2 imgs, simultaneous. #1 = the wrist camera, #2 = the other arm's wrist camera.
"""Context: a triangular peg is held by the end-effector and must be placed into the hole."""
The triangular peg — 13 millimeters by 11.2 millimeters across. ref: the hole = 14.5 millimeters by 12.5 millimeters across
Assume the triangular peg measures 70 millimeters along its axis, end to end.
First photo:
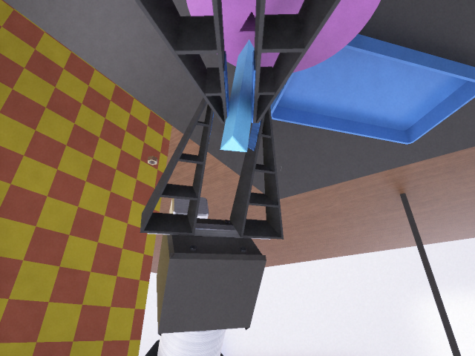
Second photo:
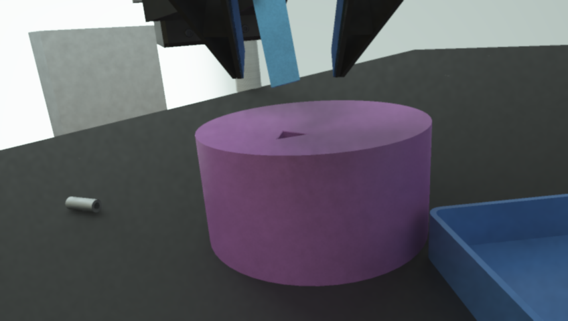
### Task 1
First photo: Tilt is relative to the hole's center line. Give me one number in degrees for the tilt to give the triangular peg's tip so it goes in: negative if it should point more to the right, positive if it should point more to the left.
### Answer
+7.4°
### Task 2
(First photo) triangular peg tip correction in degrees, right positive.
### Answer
-7.4
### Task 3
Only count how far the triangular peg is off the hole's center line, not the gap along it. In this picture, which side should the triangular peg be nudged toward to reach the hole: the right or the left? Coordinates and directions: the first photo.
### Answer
It should be nudged toward the right.
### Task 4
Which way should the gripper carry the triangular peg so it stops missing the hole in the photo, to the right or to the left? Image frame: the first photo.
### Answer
It should carry it to the right.
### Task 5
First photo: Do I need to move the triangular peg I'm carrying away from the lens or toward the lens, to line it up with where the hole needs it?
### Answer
I need to move it toward the lens.
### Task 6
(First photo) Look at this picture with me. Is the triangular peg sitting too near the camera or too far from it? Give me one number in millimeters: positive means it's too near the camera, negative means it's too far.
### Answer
-1.5 mm
